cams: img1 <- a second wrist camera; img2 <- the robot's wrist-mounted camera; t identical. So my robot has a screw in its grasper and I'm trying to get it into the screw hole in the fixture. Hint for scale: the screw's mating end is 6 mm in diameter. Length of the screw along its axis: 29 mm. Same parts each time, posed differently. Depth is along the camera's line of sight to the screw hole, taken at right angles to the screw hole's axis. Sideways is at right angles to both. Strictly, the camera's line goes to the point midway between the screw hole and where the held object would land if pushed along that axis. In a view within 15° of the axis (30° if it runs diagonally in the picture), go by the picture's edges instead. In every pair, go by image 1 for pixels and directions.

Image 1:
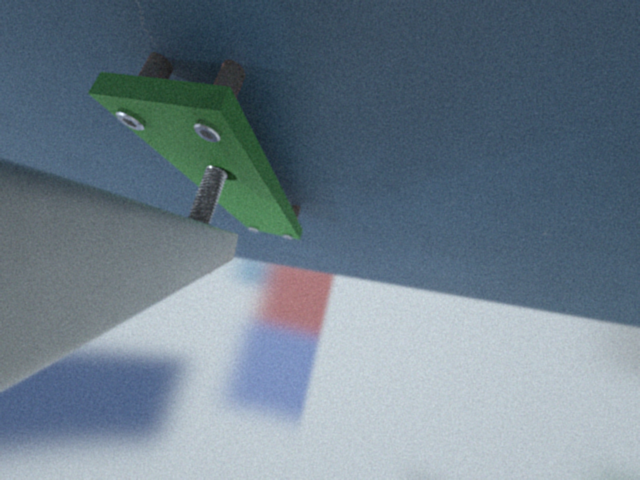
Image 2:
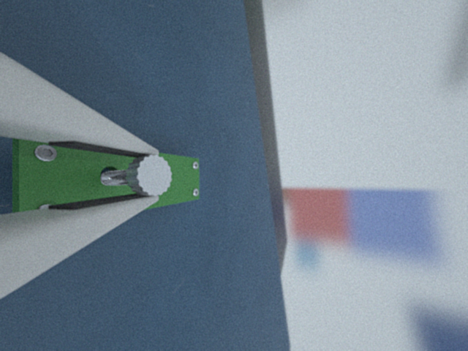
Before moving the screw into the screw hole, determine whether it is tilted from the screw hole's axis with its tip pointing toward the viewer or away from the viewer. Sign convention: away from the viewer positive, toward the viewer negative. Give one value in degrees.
1

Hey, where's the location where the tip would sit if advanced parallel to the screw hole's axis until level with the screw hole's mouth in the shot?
[217, 170]

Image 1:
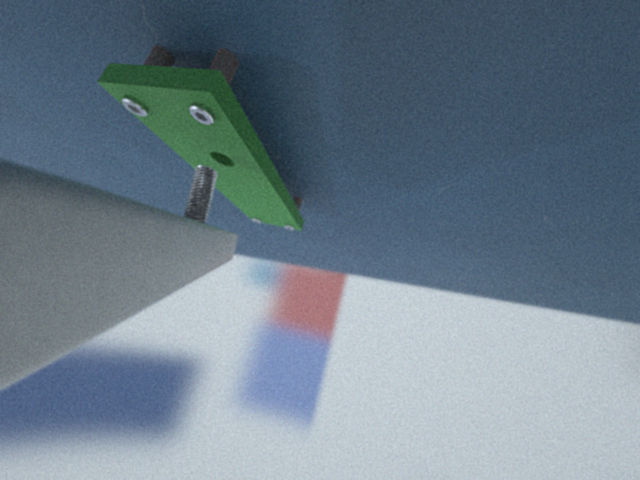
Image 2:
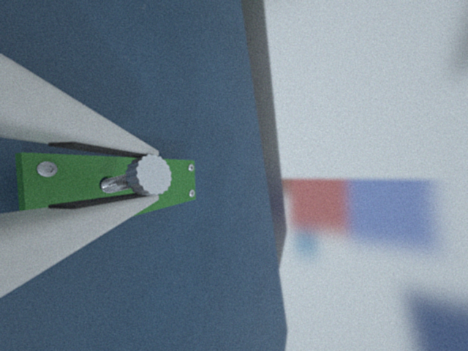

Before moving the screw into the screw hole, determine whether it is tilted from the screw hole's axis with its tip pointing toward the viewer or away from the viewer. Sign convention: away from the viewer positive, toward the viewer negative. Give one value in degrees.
6

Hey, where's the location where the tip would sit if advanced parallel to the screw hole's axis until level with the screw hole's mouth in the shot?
[214, 152]
